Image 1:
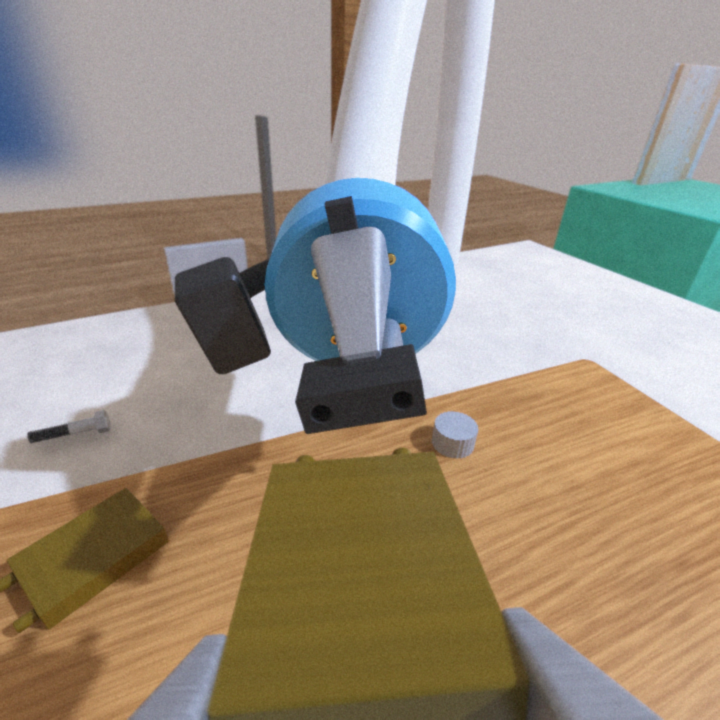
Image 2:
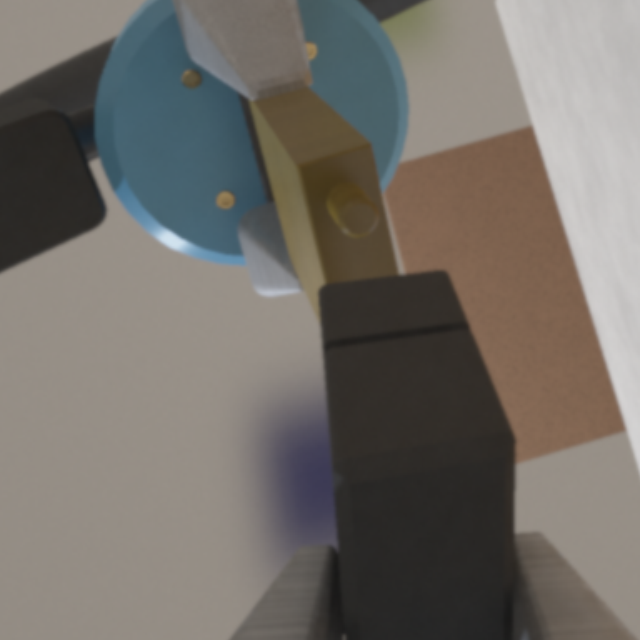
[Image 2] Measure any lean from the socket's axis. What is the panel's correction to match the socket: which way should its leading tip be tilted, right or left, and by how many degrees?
Left, 10.5 degrees

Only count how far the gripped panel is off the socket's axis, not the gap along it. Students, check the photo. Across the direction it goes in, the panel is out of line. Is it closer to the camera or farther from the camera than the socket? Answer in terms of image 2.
Closer

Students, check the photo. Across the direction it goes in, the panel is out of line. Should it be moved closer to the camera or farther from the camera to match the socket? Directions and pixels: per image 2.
Farther

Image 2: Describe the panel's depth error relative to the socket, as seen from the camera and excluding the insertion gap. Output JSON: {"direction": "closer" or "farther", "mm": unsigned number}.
{"direction": "closer", "mm": 2.2}

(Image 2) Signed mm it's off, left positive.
-1.7 mm

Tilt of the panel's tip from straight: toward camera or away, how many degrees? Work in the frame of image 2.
Toward, 3.7°
